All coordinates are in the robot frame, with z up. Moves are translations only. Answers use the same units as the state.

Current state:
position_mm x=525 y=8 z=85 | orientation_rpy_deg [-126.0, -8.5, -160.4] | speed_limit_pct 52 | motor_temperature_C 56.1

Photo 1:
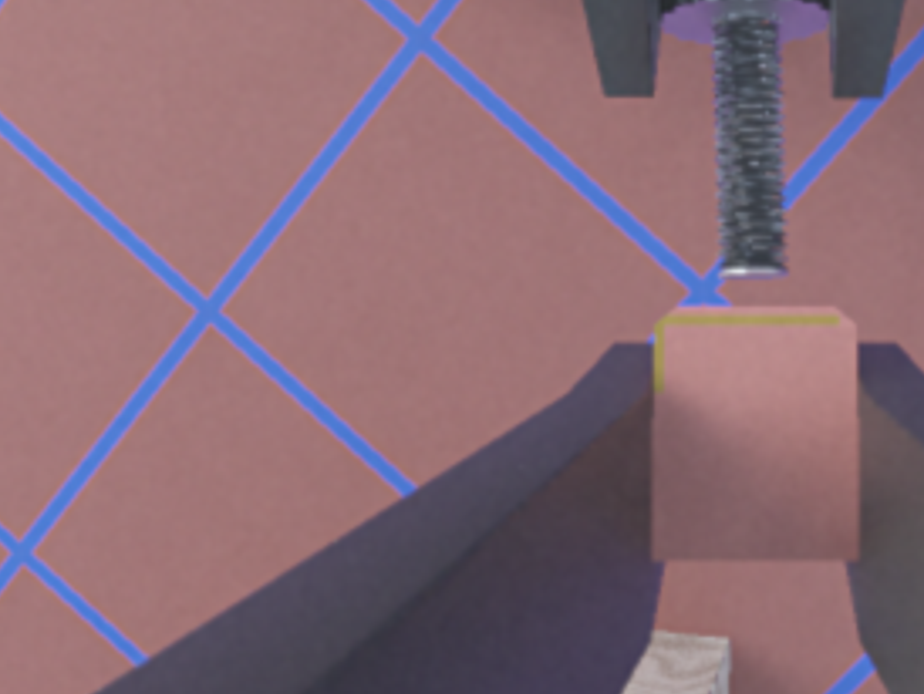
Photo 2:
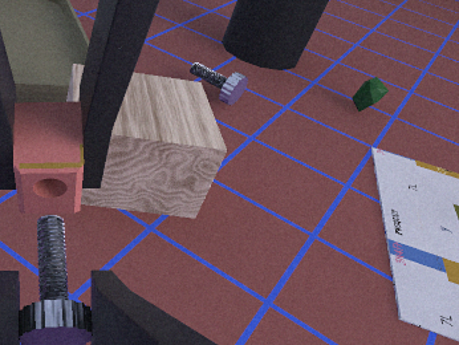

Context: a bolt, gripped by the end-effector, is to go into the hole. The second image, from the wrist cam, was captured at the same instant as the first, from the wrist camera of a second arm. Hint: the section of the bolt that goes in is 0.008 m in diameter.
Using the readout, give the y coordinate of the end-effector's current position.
8 mm
